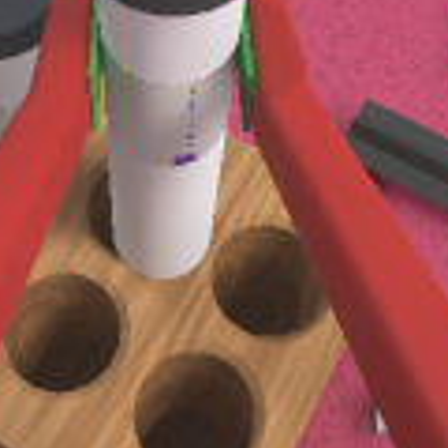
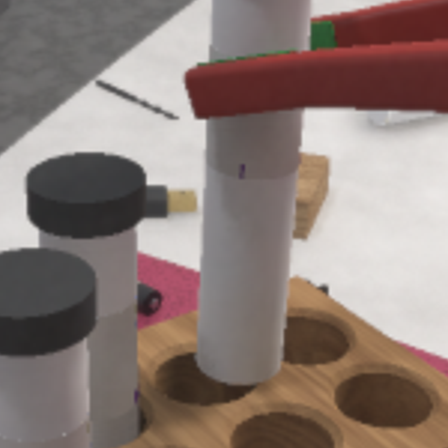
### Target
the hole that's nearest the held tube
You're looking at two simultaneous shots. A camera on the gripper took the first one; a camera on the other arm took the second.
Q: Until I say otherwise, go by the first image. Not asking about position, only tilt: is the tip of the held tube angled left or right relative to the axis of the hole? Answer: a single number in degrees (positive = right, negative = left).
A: 0
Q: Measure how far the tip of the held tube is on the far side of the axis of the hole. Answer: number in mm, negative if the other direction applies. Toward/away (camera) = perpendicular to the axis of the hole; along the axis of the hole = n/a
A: -8
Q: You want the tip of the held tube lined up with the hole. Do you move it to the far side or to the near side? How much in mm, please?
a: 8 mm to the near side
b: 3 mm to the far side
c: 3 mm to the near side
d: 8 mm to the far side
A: d
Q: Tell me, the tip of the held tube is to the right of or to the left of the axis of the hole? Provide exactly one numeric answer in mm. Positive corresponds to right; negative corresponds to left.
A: +5
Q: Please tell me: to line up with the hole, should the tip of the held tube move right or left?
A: Left
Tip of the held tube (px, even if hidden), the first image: [161, 232]
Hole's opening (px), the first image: [141, 203]
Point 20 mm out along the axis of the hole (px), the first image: [140, 165]
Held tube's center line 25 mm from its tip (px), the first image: [163, 186]
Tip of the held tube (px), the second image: [238, 363]
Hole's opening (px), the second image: [203, 372]
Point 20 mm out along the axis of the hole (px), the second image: [205, 306]
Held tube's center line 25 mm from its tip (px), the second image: [244, 280]
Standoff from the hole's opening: 2 mm
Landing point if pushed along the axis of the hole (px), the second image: [238, 370]
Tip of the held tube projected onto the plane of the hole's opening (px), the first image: [161, 235]
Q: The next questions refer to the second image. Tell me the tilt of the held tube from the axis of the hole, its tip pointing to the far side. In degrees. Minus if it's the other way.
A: 0
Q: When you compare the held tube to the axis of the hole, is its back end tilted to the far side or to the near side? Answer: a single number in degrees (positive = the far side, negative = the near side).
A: 0
